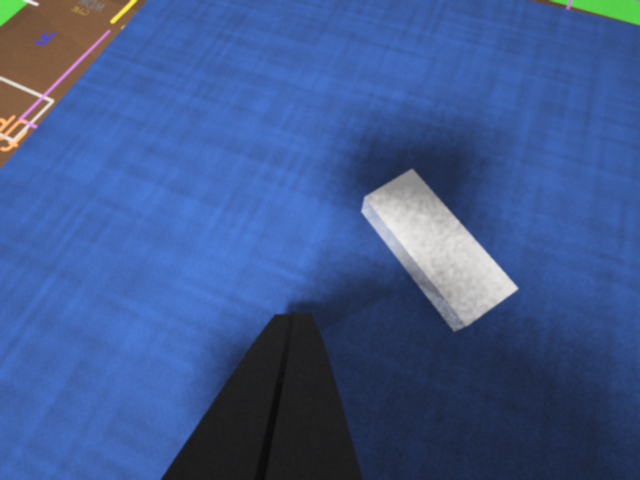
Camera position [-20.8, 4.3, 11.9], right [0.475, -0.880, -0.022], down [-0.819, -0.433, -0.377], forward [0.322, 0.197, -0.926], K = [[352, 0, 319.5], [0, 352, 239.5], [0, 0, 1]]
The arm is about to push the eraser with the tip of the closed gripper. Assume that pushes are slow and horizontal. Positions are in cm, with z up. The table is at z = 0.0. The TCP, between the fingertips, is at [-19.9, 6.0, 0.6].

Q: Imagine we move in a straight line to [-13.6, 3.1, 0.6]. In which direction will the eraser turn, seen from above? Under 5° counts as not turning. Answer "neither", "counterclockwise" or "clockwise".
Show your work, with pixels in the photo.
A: The push goes from [294, 327] to [453, 208].
In the photo, it goes mostly right.
The center of mass is at [432, 246].
The push's line passes above the center of mass.
Pushing right, above the center of mass, turns it clockwise.
Answer: clockwise
